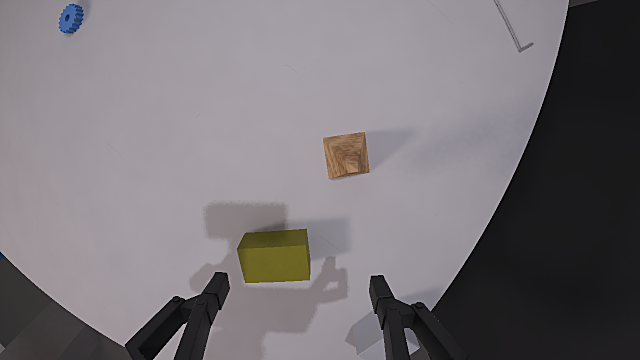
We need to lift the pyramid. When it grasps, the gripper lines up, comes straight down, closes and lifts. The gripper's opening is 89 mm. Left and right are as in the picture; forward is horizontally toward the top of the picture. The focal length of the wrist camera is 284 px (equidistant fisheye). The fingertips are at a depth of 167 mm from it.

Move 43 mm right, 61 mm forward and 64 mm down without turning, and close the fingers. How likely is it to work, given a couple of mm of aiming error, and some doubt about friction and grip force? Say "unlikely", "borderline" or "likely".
unlikely

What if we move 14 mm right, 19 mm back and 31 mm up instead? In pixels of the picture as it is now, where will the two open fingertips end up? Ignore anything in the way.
[244, 337] and [397, 337]

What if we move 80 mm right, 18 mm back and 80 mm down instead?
[343, 247] and [435, 244]
